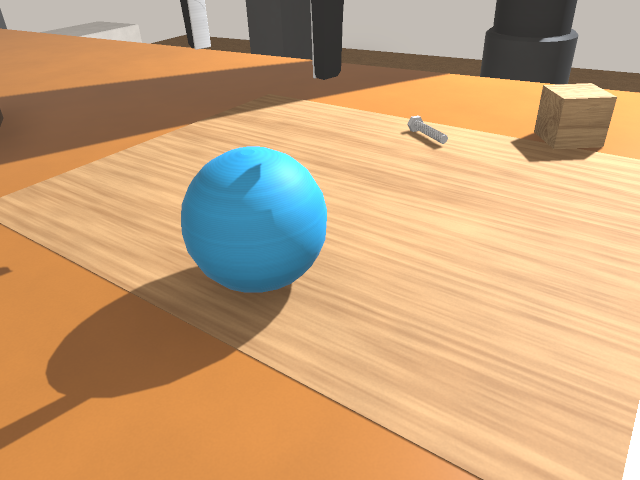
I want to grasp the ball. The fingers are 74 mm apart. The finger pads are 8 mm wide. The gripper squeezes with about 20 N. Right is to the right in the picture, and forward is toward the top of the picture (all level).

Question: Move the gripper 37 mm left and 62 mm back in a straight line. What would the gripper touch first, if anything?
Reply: Nothing
